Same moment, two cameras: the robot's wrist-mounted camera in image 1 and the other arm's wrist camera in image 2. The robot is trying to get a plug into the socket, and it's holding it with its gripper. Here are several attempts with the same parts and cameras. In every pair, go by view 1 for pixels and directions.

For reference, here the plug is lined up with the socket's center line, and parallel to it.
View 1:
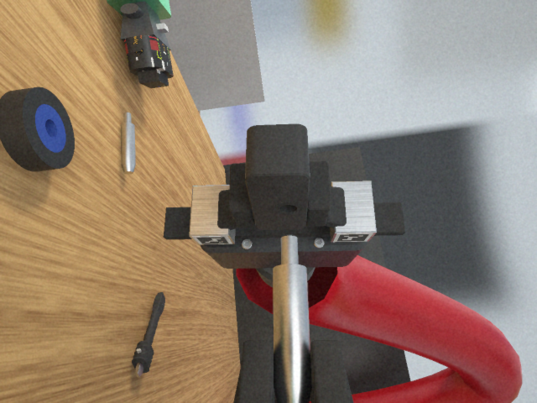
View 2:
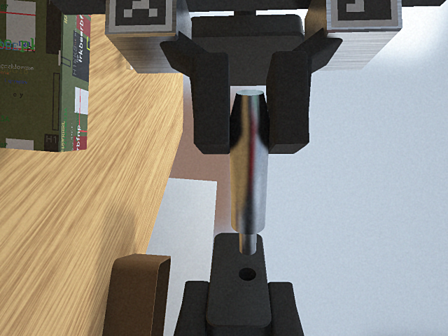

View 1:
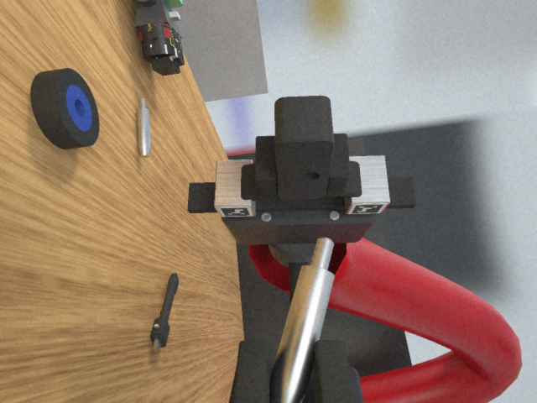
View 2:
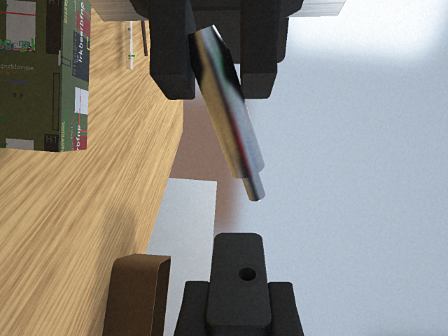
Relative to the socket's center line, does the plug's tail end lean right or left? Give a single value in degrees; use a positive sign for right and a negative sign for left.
-17
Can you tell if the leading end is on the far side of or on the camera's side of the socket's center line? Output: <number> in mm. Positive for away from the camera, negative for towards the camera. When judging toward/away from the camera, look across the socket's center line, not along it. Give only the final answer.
-5
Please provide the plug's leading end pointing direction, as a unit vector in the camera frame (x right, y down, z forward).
[0.30, -0.87, 0.38]
